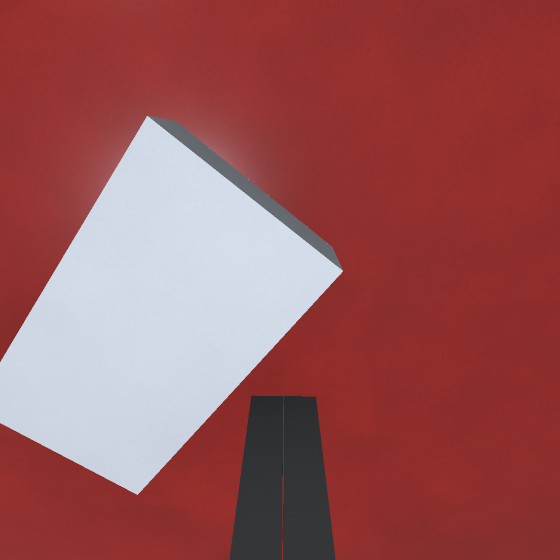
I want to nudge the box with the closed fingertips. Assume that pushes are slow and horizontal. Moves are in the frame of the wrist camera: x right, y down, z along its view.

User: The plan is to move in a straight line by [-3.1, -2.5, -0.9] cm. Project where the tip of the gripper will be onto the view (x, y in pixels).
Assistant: [179, 349]

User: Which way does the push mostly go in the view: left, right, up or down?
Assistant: left

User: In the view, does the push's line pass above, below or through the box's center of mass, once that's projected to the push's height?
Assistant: Through it

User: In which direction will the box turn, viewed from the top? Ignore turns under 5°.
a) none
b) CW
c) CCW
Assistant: a
